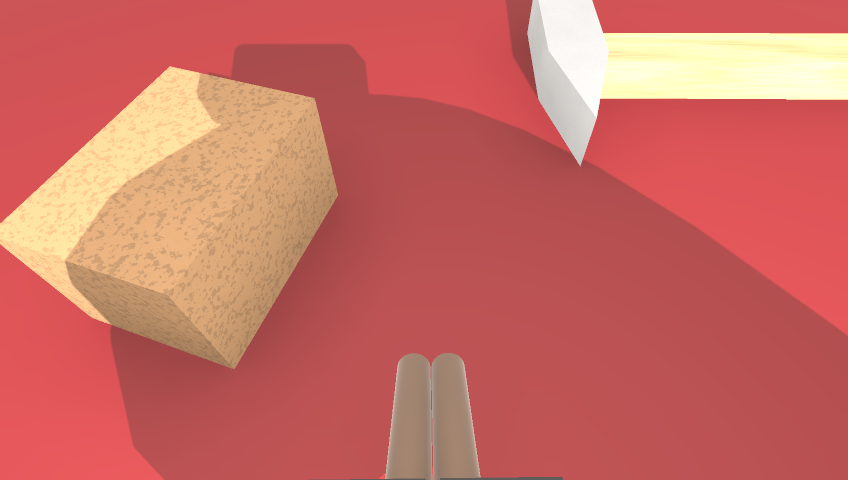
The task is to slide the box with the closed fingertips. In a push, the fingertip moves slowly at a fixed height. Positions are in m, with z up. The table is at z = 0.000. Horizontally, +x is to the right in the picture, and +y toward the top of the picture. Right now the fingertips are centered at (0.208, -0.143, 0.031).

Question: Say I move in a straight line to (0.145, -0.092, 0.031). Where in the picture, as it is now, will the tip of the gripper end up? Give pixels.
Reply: (229, 219)

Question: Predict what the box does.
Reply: It slides along with almost no turn.

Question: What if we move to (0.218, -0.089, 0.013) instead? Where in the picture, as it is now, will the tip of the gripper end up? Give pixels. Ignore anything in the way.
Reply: (458, 242)
